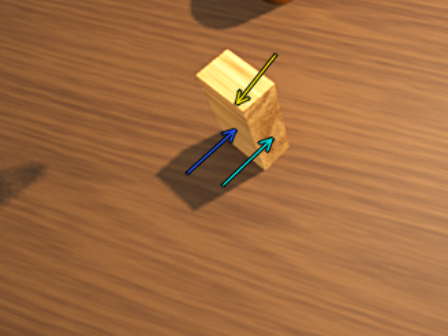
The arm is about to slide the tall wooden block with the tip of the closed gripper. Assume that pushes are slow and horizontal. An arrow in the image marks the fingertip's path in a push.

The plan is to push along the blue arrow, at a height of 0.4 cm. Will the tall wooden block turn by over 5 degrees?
Yes.
